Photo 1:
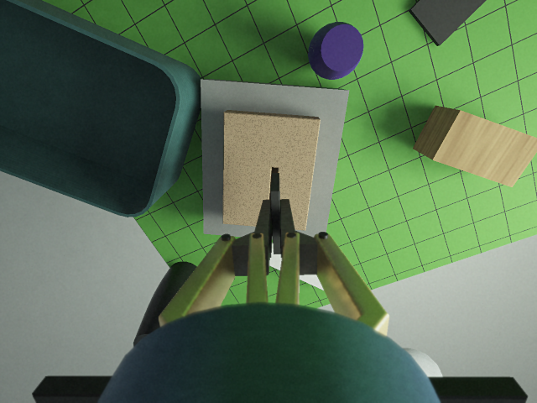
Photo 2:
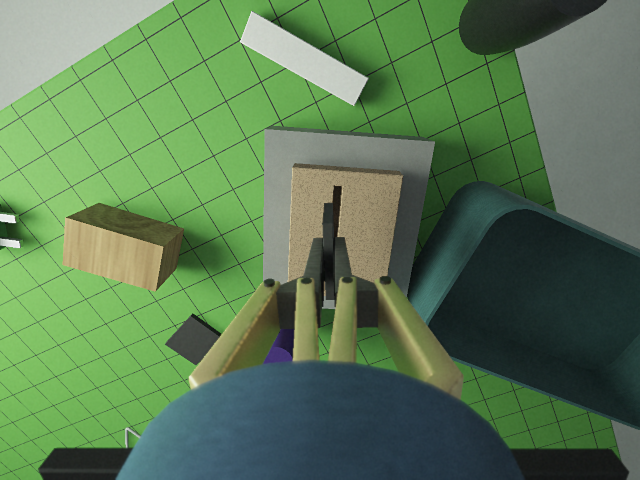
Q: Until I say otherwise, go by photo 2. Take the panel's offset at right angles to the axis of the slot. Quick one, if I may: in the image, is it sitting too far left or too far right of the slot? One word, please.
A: left
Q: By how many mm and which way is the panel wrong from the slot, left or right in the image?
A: 4 mm left
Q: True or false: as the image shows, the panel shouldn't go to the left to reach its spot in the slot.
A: True
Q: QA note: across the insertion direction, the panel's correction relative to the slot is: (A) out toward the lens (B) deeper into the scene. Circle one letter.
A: A
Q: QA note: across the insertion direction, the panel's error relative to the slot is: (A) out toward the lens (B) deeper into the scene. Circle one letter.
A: B
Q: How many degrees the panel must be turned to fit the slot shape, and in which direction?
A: 7° clockwise
